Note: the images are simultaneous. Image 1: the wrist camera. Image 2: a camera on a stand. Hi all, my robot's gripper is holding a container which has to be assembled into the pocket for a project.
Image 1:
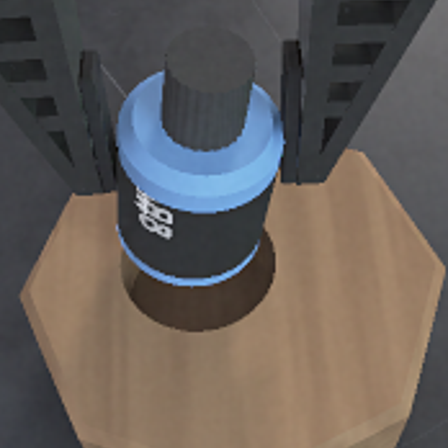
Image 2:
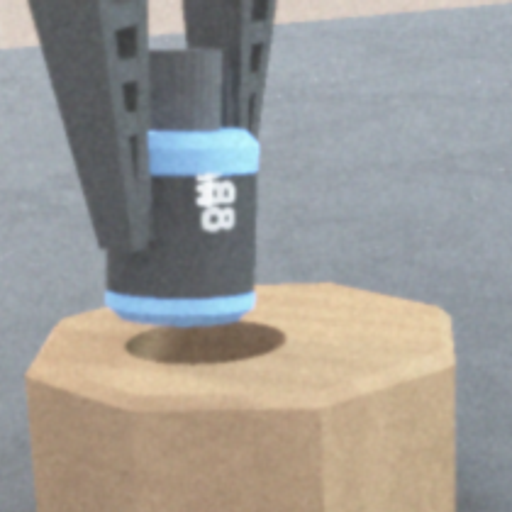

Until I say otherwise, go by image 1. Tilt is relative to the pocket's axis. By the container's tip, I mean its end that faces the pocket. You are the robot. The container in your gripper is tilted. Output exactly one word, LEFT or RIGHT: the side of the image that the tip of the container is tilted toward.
LEFT

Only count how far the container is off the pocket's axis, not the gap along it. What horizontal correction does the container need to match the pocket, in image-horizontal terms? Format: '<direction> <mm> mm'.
right 0.9 mm

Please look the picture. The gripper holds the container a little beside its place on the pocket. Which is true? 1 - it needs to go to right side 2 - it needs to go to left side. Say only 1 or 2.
1

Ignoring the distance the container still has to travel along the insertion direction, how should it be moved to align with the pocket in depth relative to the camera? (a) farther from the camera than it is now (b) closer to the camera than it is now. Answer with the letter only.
b

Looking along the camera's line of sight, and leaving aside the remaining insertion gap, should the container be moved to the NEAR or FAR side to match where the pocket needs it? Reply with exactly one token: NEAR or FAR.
NEAR

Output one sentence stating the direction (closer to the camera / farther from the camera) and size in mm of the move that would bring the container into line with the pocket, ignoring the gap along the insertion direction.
Move it 3.9 mm closer to the camera.
